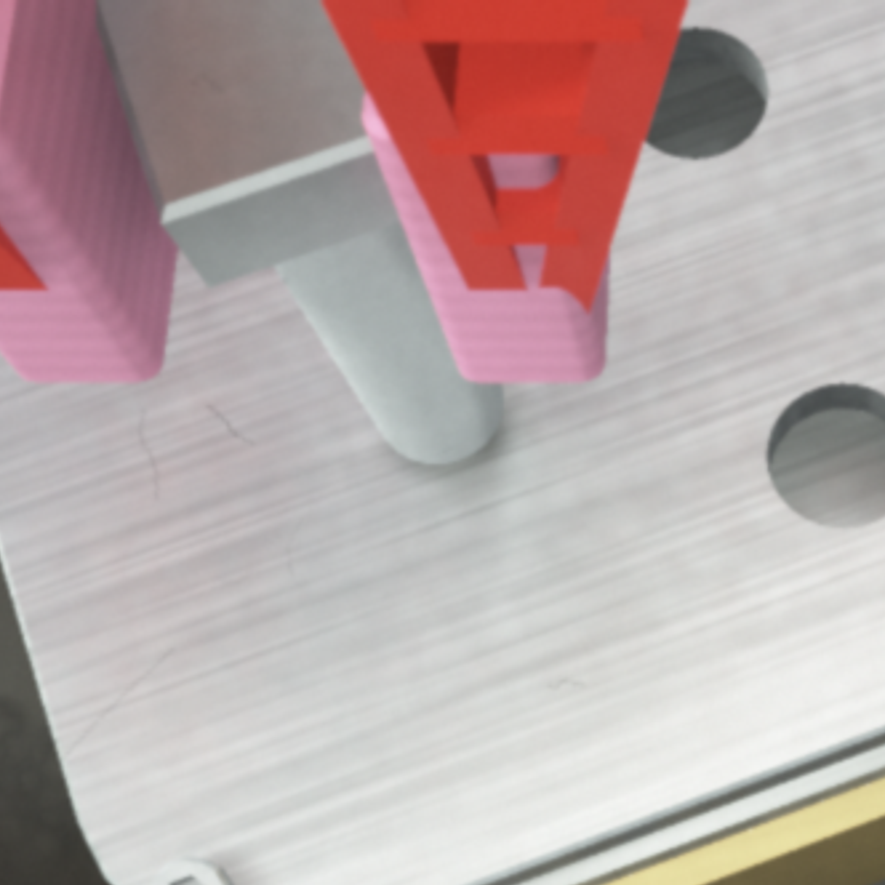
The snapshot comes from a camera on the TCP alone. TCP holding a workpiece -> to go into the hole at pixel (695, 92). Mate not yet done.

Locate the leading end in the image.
x=439, y=402

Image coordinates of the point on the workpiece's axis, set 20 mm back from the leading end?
x=370, y=276

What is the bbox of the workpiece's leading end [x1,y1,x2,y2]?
[375, 342, 503, 464]

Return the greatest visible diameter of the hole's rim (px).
146

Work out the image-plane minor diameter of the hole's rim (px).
131

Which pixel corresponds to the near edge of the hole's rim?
x=716, y=156

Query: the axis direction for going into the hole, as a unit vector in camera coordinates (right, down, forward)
[0.00, 0.25, 0.97]

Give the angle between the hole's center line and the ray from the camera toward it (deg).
29.4

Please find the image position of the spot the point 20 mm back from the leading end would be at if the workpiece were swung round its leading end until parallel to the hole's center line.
x=370, y=275

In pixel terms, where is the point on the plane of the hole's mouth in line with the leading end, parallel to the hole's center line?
x=443, y=411

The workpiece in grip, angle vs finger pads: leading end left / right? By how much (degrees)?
0.0°

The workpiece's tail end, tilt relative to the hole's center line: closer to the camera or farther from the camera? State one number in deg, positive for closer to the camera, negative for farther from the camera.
0.0

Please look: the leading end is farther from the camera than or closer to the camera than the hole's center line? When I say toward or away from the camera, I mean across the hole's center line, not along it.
Closer

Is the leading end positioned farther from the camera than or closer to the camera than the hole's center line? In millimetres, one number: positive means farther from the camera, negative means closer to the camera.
-17
